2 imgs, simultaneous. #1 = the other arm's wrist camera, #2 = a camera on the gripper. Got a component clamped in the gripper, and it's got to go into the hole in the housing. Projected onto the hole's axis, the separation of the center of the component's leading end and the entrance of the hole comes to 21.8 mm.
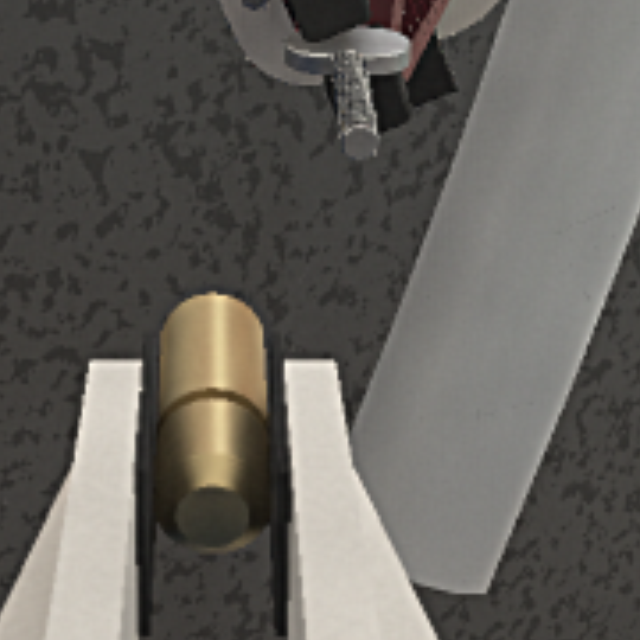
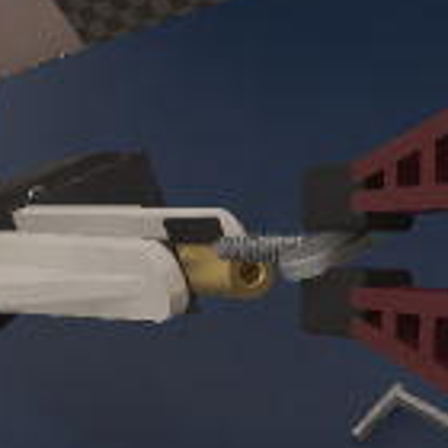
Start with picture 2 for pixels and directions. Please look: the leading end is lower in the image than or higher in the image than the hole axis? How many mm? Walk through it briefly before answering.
Leading end at (225, 248), hole at (251, 271)
Gap along the axis ≈ 21.8 mm
Pushed straight in, it lands at (160, 247)
Its miss has a component of 21.7 px toward the top of the picture
Scale that way ≈ 5.78 px/mm
Offset = 21.7 / 5.78 = 3.8 mm
Answer: higher, 3.8 mm
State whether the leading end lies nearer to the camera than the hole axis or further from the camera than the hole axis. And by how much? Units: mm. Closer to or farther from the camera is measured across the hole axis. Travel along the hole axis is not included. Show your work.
Picture 2: leading end at (225, 248), hole at (251, 271)
Picture 1: leading end at (360, 143), hole at (212, 339)
Let g be the gap along the axis, d the offset away from picture 2's camera, and s the offset downward in picture 2
s ≈ -3.8 mm
In picture 2 it looks -4.2 mm out along the axis: 0.53 g + 0.85 d + 0.01 s = -4.2
In picture 1 it looks 19.9 mm out along the axis: 0.46 g - 0.37 d - 0.8 s = 19.9
Solving: g = 21.8 mm, d = -18.5 mm
Answer: nearer, 18.5 mm
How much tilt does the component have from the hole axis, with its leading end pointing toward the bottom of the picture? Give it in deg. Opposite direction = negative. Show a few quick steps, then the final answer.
Leading end at (225, 248)
30 mm back along its center line: (335, 249)
If it were straight, that would be at (339, 249)
The difference has a component of 0.1 px toward the top of the picture
At about 7.62 px/mm, that's 0.1 / 7.62 = 0.0 mm
Its tail end leans asin(0.0 / 30) = 0° that way
Answer: 0
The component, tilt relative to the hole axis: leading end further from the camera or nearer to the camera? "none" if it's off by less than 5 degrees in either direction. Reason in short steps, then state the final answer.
Leading end at (225, 248)
30 mm back along its center line: (335, 249)
If it were straight, that would be at (339, 249)
The difference has a component of 4.2 px nearer to the camera
At about 6.08 px/mm, that's 4.2 / 6.08 = 0.7 mm
Its tail end leans asin(0.7 / 30) = 1° that way, so its leading end points further from the camera
Answer: none
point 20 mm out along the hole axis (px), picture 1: (212, 249)
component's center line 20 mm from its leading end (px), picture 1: (350, 76)
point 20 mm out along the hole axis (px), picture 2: (315, 274)
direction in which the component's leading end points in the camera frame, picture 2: [-0.28, -0.03, 0.96]
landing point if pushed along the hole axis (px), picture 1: (378, 231)
